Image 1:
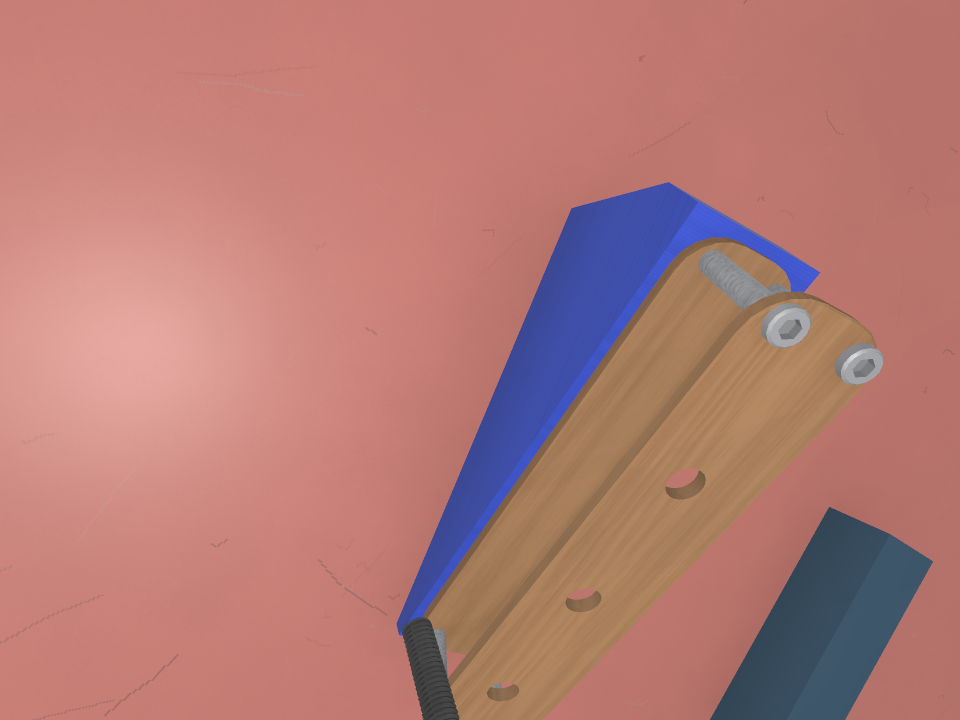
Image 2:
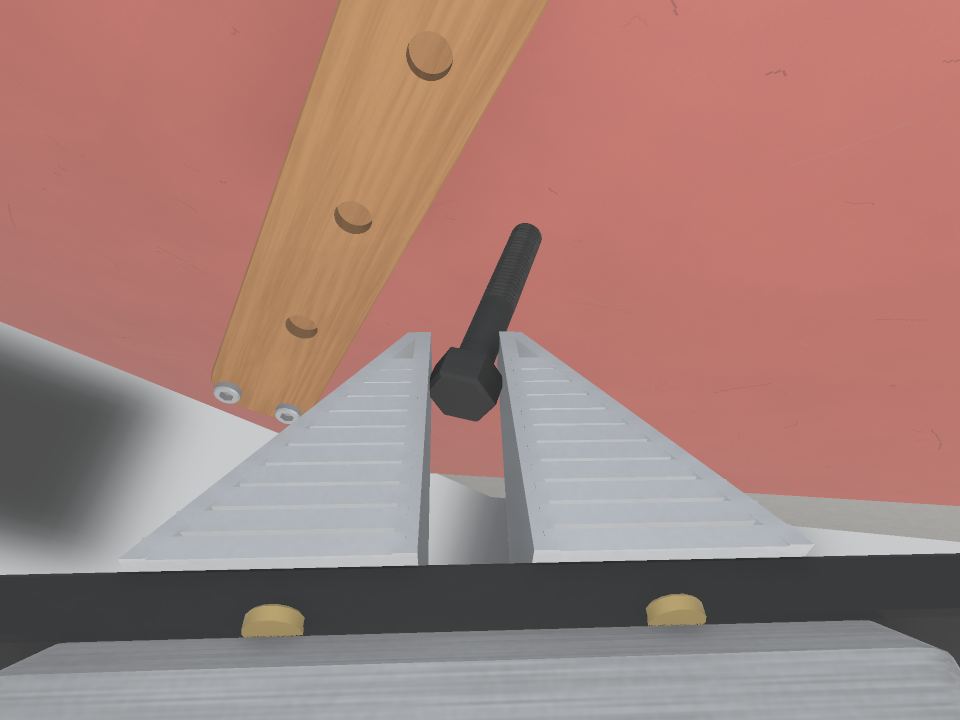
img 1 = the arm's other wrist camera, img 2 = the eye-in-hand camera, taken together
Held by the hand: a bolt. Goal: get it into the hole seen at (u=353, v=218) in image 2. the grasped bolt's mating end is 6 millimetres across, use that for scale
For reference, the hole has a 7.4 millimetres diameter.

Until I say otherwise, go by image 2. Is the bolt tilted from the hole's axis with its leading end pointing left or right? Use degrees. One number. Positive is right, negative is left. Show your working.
Leading end at (526, 235)
30 mm back along its center line: (482, 340)
If it were straight, that would be at (528, 346)
The difference has a component of 44.6 px left
At about 6.36 px/mm, that's 44.6 / 6.36 = 7.0 mm
Its back end leans asin(7.0 / 30) = 13° that way, so its leading end points right
So: 13
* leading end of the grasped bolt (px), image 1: (416, 627)
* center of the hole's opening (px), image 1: (583, 600)
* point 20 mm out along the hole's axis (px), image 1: (610, 698)
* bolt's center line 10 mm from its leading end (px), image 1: (429, 674)
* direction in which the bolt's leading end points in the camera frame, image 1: [-0.32, -0.48, 0.82]
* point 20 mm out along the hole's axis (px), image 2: (330, 282)
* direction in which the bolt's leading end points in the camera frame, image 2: [0.28, -0.69, 0.67]
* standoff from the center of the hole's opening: 3.1 mm
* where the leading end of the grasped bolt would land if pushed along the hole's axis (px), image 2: (526, 226)
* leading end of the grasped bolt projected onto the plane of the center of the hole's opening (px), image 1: (416, 613)

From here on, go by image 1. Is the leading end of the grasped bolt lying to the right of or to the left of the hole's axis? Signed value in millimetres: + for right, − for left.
-33.7

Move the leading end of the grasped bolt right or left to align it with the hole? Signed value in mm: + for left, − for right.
-33.7
